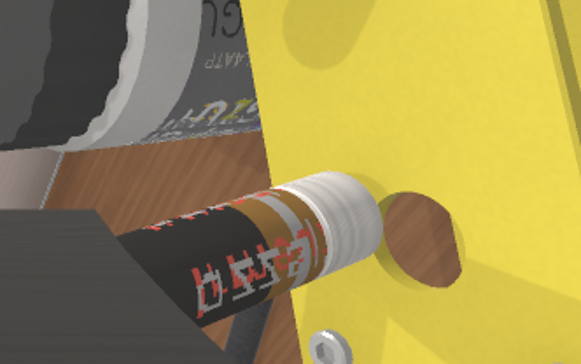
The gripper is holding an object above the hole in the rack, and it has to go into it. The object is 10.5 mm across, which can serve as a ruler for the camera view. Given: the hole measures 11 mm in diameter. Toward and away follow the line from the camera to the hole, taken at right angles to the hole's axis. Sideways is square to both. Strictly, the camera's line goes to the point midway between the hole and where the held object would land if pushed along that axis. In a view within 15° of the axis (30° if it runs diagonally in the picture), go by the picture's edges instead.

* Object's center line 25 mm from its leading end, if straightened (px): [180, 246]
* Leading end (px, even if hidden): [344, 214]
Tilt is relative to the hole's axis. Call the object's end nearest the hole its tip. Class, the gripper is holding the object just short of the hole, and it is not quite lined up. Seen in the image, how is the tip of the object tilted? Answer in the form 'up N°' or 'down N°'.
up 5.5°
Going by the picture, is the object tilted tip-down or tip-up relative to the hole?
tip-up
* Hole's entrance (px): [414, 241]
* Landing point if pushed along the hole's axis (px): [359, 210]
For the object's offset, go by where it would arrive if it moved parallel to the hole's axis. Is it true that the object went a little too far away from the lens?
Yes
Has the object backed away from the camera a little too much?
Yes
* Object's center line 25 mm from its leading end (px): [189, 270]
